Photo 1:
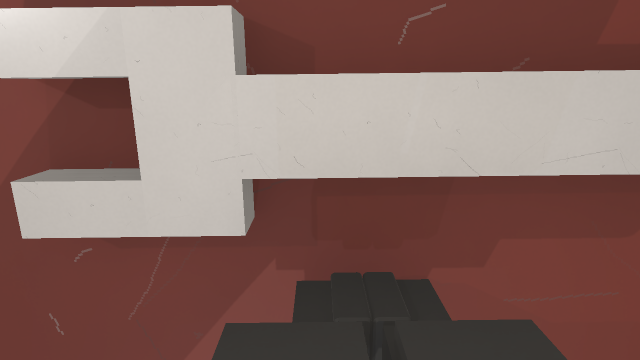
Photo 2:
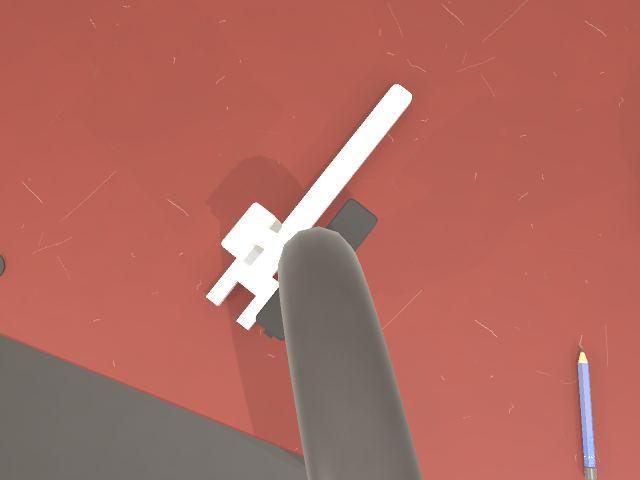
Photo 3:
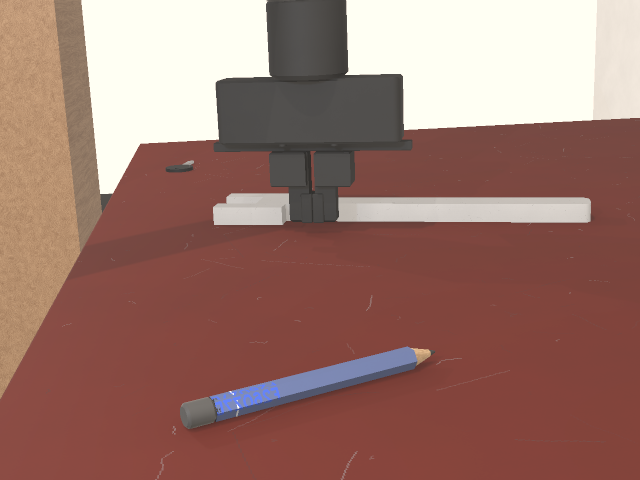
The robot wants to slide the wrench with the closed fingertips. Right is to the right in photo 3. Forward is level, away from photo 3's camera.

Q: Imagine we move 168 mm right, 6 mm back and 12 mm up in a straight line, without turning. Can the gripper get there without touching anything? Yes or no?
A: Yes
